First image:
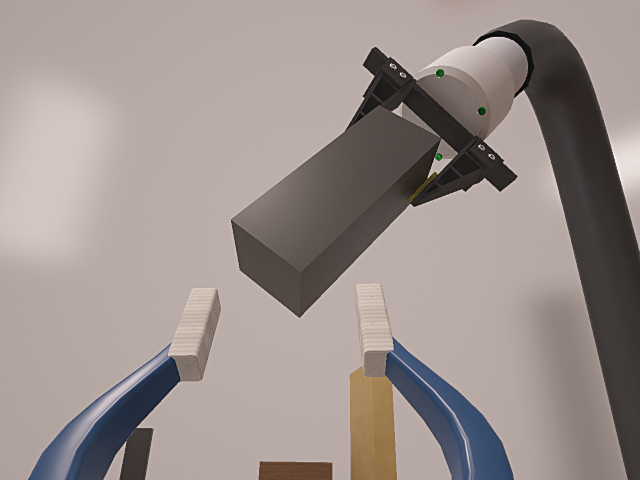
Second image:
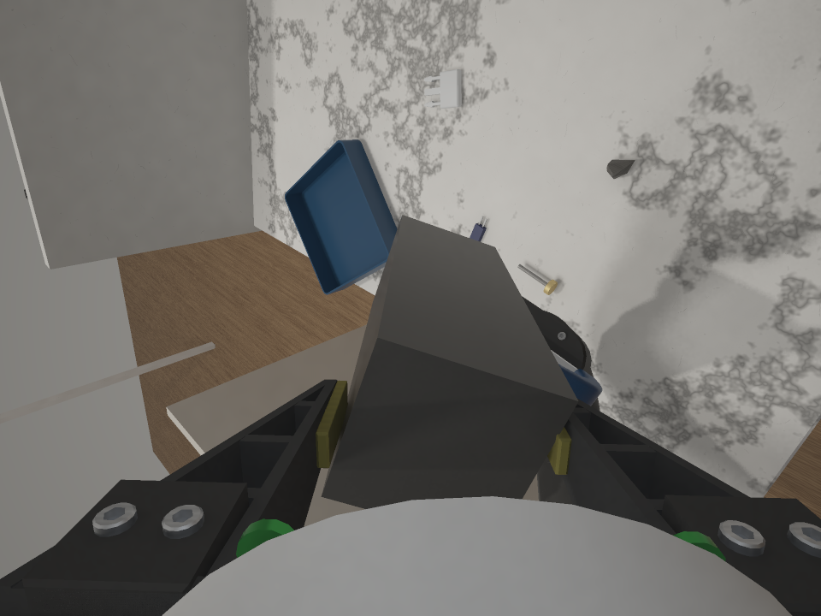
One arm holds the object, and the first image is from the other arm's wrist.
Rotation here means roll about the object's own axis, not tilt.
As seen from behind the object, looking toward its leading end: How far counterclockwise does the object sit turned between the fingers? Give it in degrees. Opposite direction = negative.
-18
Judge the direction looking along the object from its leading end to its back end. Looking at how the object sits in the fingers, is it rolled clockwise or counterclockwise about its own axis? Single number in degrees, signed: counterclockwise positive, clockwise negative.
18
